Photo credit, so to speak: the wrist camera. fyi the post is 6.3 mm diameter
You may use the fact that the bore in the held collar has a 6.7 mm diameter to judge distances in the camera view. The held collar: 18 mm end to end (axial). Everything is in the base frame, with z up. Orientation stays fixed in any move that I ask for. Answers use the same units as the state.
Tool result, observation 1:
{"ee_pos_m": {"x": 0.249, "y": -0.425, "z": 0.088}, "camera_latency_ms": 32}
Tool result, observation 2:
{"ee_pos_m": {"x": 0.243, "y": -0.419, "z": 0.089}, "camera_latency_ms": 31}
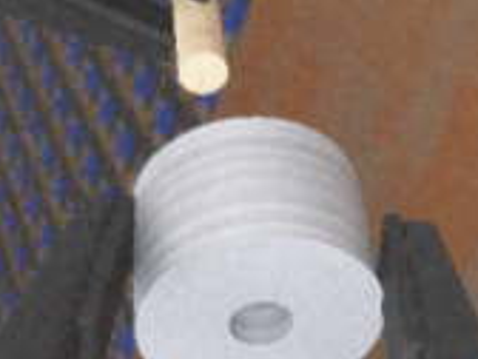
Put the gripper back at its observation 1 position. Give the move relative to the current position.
{"x": 0.006, "y": -0.006, "z": -0.001}
